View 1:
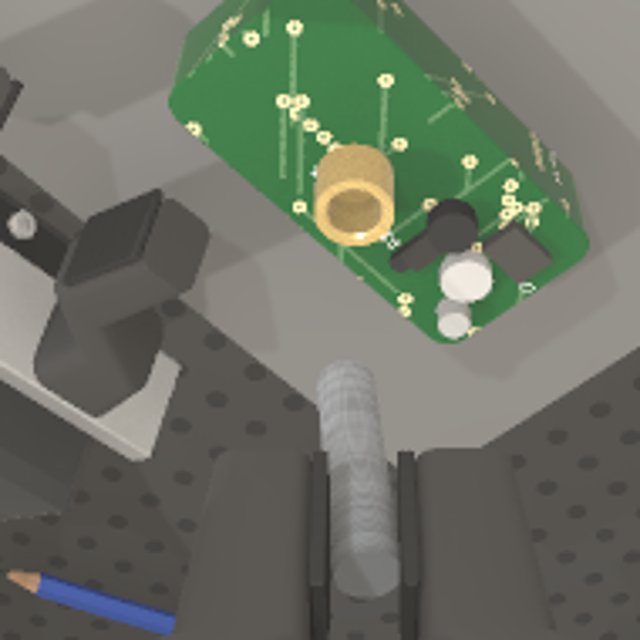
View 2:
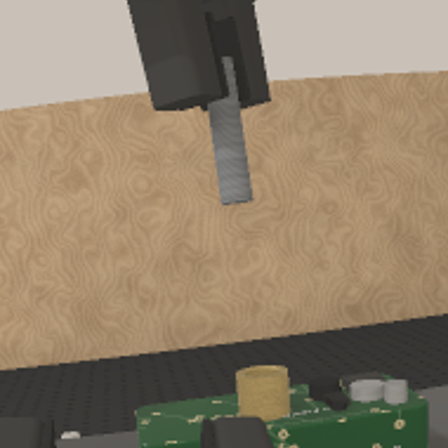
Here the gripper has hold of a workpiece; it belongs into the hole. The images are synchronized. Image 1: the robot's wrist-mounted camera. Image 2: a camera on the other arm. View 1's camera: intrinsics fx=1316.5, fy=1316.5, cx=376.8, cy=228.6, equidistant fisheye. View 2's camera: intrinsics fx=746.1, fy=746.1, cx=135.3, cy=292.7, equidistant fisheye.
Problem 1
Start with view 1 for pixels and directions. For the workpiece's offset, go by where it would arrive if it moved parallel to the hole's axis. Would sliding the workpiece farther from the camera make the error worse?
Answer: No
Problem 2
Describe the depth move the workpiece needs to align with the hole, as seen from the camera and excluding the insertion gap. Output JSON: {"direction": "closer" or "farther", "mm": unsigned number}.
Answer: {"direction": "farther", "mm": 1.3}
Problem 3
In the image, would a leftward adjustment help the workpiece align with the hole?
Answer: No
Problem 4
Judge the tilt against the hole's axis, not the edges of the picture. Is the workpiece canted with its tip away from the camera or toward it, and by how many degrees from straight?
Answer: Tip away from the camera, 5°
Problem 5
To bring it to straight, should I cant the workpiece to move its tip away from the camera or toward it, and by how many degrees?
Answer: Tip toward the camera, 5°
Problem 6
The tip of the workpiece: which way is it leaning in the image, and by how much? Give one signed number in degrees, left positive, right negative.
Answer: 4°
